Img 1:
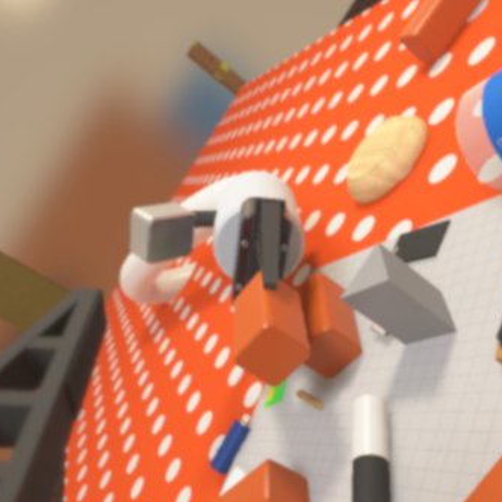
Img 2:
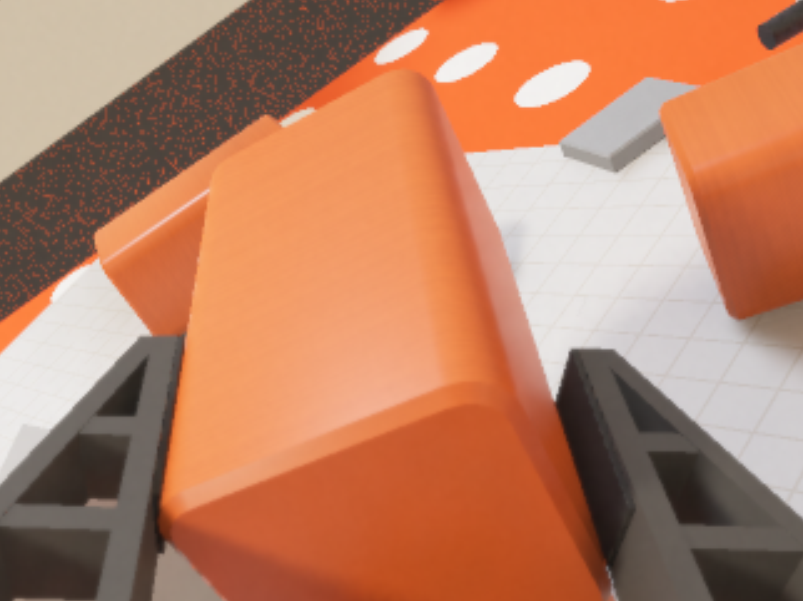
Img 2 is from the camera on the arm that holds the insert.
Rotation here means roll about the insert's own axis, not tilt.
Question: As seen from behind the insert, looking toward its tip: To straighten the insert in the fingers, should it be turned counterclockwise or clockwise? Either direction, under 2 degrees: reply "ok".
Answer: clockwise
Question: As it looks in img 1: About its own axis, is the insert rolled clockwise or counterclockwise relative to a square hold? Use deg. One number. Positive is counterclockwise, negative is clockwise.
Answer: -31
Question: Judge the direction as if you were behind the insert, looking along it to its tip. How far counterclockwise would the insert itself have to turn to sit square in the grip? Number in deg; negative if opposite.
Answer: -31
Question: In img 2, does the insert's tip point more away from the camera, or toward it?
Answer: away
